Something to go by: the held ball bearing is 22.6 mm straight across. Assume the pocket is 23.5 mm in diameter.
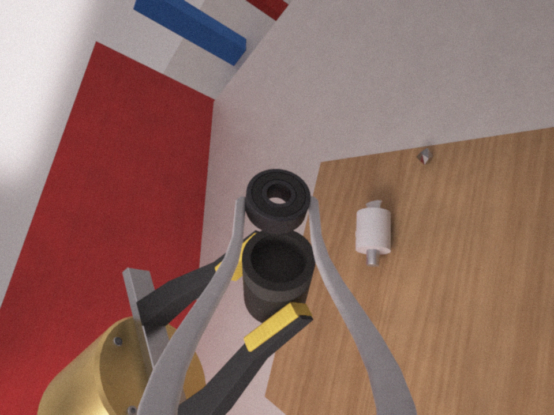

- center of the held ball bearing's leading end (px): (276, 207)
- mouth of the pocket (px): (278, 257)
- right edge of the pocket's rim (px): (306, 259)
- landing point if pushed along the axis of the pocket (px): (272, 248)
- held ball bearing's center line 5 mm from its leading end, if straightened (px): (276, 198)

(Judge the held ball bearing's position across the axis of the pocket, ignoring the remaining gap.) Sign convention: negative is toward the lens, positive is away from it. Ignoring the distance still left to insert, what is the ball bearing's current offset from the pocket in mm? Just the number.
4
